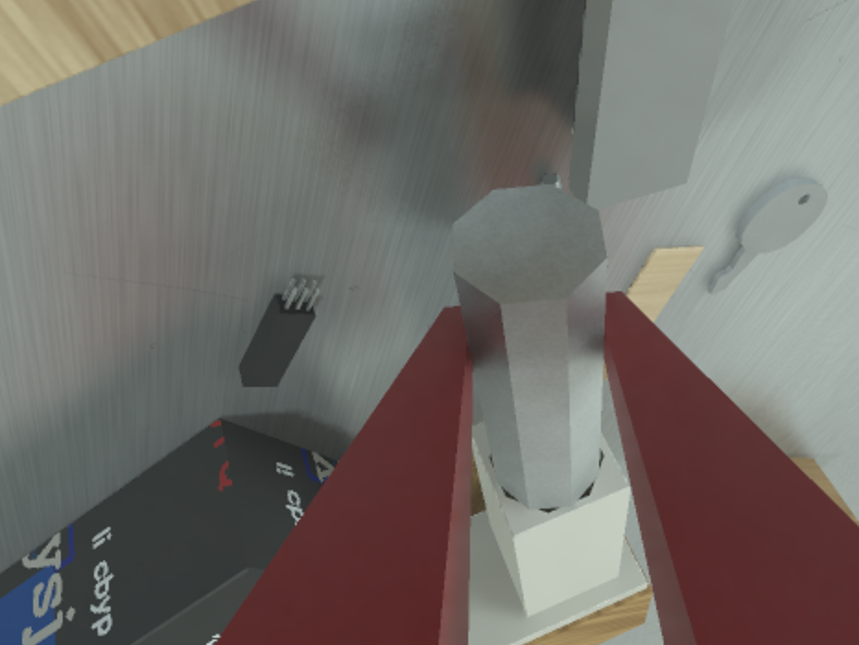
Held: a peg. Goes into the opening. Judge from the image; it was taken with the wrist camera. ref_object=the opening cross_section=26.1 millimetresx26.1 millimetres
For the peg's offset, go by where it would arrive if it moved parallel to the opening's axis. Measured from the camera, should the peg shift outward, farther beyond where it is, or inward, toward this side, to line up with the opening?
Outward
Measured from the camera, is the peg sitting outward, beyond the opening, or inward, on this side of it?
Inward
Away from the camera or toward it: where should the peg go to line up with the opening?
Away from it
